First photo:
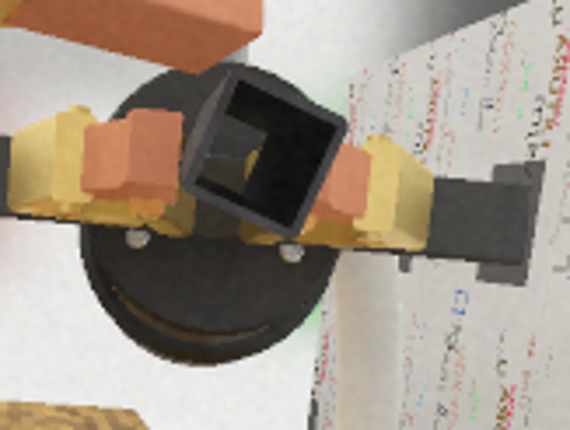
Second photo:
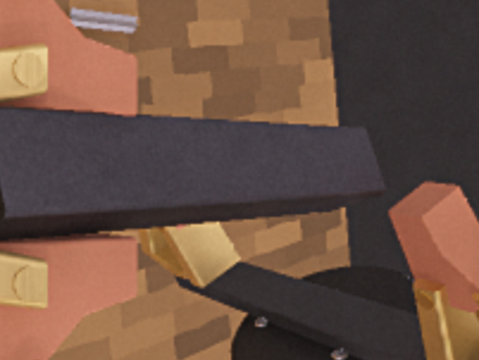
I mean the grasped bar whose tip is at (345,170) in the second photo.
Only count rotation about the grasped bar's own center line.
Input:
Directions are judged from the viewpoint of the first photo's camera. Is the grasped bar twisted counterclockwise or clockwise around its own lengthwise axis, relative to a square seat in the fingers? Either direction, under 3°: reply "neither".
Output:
Clockwise

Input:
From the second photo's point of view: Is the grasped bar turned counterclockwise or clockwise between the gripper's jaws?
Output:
Counterclockwise
